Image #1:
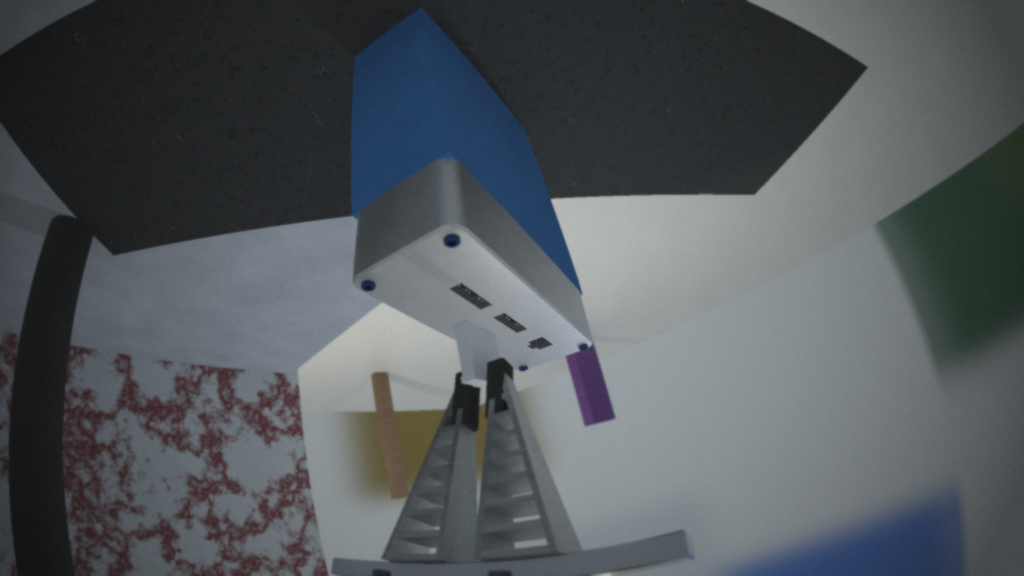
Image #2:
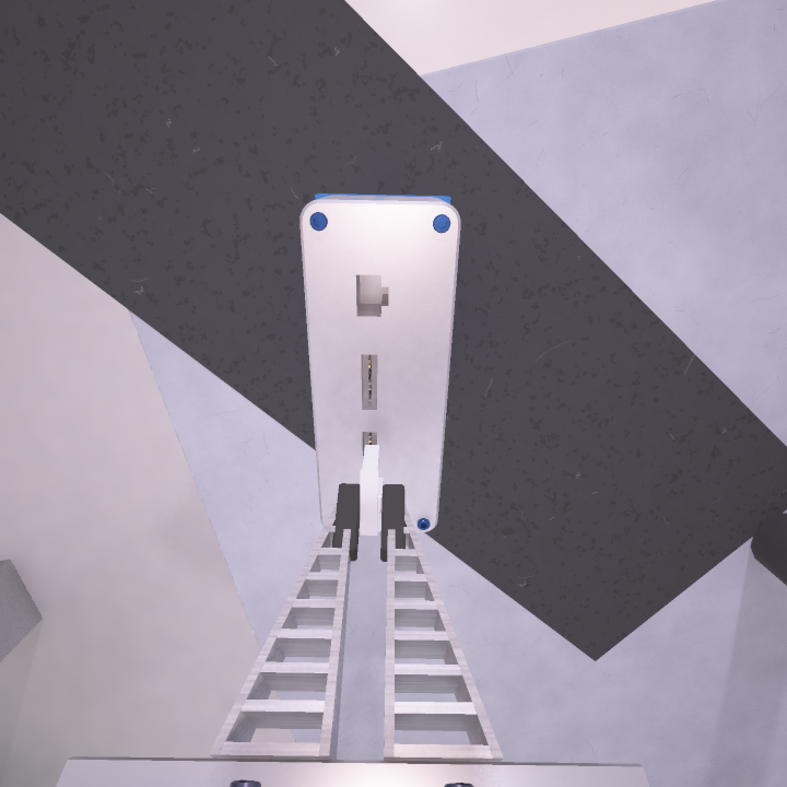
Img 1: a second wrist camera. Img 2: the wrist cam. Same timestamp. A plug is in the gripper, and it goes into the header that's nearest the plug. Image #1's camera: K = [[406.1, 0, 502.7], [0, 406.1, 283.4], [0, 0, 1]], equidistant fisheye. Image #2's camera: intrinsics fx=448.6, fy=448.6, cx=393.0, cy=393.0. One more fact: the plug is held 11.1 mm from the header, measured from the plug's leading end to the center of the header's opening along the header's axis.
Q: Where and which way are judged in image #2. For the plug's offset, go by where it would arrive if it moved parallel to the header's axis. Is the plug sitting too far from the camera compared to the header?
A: No
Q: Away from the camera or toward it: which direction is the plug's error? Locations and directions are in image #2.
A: Toward the camera.
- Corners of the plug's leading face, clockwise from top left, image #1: (453, 324), (464, 319), (494, 331), (483, 336)
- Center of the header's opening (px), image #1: (471, 297)
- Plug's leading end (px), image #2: (372, 470)
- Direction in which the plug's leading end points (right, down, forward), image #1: [-0.20, -0.87, 0.44]
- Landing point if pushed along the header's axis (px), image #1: (471, 300)
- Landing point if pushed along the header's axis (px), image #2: (373, 451)
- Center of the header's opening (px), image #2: (369, 456)
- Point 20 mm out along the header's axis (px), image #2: (366, 492)
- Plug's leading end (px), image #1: (475, 328)
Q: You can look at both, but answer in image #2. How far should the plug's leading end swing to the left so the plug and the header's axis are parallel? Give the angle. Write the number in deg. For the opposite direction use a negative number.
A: 1
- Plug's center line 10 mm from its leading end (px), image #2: (370, 487)
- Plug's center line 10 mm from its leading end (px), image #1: (480, 356)
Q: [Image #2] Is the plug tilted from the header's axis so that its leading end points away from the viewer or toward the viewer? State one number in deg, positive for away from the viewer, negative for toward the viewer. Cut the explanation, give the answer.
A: 7
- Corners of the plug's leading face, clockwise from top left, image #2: (365, 444), (379, 444), (378, 496), (365, 496)
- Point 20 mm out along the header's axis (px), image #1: (478, 349)
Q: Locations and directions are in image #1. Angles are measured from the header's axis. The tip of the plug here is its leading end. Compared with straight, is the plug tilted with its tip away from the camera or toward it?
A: It's tilted with its tip toward the camera.
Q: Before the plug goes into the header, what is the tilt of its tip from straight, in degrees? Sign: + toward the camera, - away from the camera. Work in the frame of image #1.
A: +6°
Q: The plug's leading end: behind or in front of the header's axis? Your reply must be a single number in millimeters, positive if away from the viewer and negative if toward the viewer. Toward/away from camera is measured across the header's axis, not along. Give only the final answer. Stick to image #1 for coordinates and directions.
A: 2
